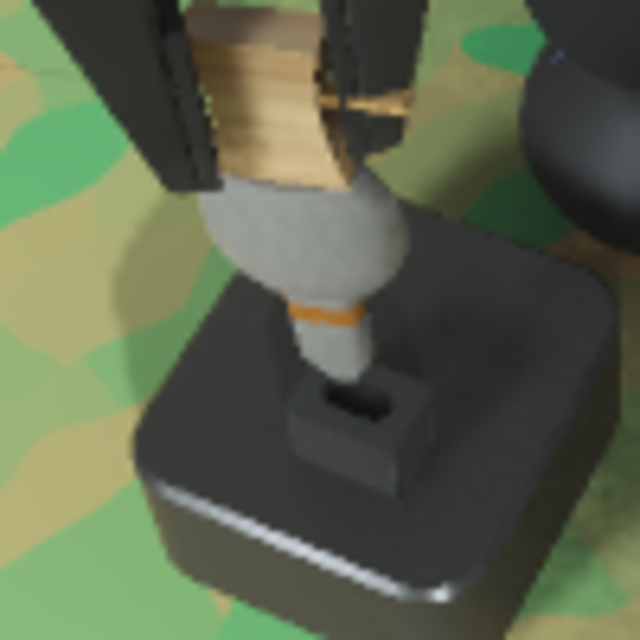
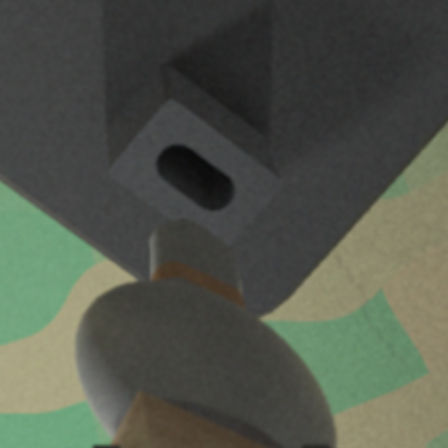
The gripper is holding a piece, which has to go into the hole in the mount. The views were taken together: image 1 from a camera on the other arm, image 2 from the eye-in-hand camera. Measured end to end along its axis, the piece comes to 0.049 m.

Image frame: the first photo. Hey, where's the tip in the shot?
[344, 374]
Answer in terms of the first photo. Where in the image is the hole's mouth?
[357, 398]
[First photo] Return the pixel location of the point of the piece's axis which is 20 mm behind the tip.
[310, 248]
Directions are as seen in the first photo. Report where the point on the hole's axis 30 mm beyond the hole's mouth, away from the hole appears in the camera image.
[324, 211]
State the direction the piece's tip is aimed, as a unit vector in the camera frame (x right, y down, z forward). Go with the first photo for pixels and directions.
[0.06, 0.48, 0.87]
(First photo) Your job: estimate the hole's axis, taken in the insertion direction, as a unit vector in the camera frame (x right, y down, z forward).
[0.01, 0.48, 0.88]
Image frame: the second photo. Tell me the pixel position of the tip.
[192, 230]
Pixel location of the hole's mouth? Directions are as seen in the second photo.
[195, 177]
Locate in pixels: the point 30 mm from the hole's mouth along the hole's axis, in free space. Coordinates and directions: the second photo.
[234, 365]
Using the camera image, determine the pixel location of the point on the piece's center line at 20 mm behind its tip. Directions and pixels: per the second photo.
[202, 356]
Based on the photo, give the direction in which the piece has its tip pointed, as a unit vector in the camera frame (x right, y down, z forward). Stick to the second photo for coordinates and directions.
[0.03, -0.26, 0.97]
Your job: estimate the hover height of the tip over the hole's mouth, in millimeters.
6.8 mm
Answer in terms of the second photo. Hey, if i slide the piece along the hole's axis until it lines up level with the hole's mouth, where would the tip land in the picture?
[185, 194]
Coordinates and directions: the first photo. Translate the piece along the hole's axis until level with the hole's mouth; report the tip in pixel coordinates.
[351, 412]
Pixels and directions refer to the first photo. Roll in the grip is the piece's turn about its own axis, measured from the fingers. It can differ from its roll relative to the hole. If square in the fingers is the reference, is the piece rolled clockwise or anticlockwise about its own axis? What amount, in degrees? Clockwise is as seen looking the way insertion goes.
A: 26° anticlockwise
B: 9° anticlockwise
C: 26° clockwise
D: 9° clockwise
C
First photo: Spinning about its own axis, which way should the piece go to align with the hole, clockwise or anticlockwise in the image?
It should go clockwise.
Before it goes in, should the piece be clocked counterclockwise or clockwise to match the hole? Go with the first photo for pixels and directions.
clockwise
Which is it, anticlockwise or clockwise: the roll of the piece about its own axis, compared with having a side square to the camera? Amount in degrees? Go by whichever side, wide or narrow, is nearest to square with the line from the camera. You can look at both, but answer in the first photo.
clockwise, 29°
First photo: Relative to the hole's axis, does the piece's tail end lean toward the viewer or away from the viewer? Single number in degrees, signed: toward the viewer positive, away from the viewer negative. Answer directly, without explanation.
-1
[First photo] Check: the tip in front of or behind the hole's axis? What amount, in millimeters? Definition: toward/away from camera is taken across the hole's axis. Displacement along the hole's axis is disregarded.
in front, 1.5 mm
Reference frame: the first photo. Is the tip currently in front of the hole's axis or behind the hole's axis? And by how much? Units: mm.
in front, 1.5 mm
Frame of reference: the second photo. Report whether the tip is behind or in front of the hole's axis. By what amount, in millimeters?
behind, 1.3 mm
